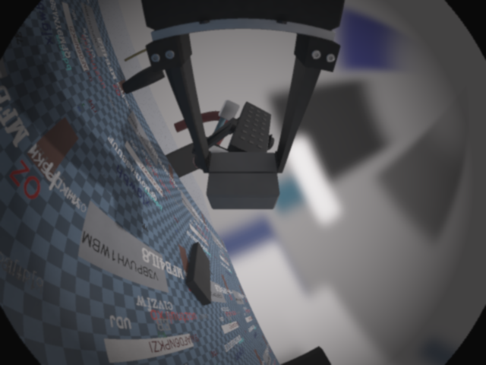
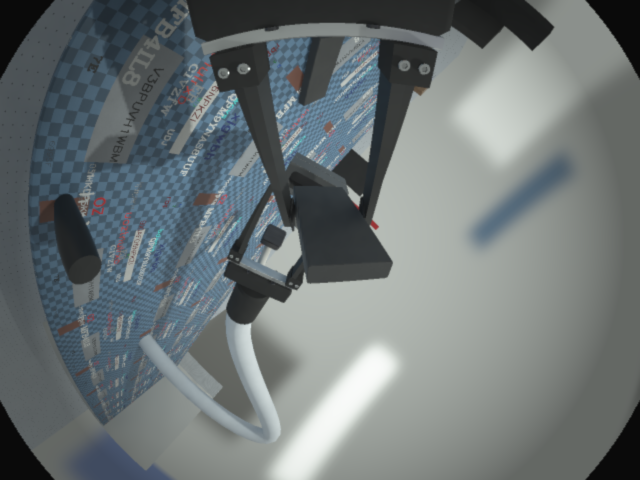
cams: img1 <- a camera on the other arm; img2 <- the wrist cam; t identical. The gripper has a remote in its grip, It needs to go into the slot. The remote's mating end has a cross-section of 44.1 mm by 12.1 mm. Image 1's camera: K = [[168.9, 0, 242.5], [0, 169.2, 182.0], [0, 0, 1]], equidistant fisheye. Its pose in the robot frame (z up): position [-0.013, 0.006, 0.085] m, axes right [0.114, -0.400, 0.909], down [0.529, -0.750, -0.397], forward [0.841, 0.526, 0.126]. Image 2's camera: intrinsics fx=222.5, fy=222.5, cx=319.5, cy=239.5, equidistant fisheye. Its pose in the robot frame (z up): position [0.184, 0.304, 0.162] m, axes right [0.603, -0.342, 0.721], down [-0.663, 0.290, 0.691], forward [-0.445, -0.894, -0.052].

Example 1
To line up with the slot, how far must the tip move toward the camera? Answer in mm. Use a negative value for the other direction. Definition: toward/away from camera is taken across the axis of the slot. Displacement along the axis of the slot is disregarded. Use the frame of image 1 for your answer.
4.2

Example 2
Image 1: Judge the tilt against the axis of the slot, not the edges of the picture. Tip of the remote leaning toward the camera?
Yes

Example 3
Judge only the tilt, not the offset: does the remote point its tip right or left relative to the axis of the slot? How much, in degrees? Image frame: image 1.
Left, 10.4 degrees

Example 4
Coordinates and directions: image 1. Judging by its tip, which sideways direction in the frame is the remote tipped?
Left

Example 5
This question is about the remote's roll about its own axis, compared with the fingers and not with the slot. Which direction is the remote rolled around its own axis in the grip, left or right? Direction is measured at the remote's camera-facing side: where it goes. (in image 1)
Left

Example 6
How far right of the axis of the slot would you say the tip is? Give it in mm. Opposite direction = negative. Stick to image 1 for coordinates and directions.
3.6

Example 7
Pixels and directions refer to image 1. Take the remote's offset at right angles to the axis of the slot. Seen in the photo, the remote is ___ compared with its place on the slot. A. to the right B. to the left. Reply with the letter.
A

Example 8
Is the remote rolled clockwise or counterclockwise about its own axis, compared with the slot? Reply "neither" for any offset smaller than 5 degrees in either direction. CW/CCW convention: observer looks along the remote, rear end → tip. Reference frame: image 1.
Counterclockwise
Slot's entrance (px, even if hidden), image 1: (242, 161)
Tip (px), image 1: (246, 156)
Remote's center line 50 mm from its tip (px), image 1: (252, 129)
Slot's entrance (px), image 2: (312, 190)
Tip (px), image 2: (318, 192)
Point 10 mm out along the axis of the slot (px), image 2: (312, 194)
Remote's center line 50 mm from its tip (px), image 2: (330, 220)
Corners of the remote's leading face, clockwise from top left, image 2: (292, 185), (343, 186), (341, 199), (292, 198)
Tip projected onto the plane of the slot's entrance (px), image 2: (318, 188)
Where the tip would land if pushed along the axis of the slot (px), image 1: (246, 163)

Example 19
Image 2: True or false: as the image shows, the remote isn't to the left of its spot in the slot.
True

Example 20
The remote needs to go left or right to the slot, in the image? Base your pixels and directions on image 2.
Left
